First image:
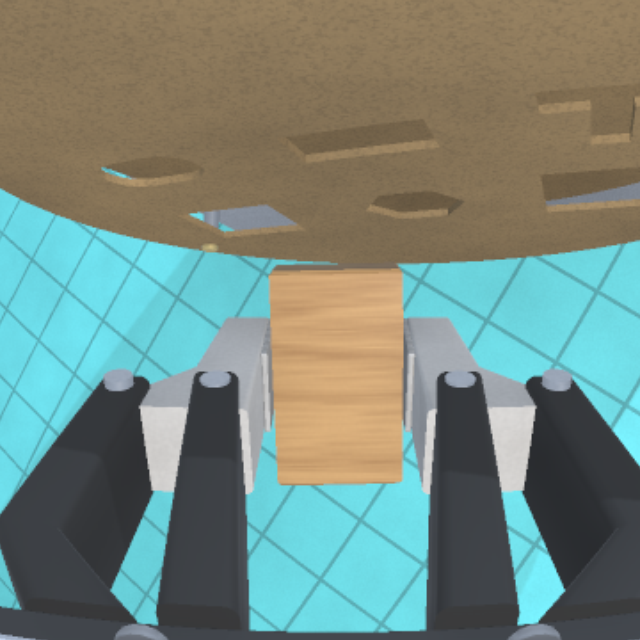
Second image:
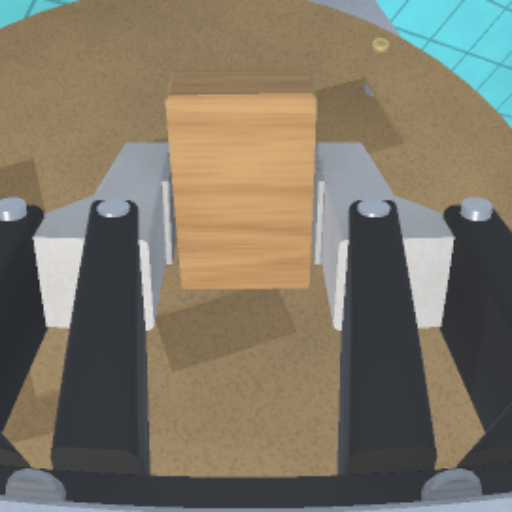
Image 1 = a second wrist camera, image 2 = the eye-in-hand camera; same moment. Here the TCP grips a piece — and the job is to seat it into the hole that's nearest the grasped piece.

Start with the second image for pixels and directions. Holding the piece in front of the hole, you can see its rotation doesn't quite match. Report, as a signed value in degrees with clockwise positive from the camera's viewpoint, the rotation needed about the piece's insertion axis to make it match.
-20 degrees

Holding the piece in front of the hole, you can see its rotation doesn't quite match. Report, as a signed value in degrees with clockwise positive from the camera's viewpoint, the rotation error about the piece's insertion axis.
+20 degrees

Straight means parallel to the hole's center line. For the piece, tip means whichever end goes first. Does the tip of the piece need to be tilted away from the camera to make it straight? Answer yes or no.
yes

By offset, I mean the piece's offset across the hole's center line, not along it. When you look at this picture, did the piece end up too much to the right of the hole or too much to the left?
right

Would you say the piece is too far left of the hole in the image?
No

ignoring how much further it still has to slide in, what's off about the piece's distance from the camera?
it's too close
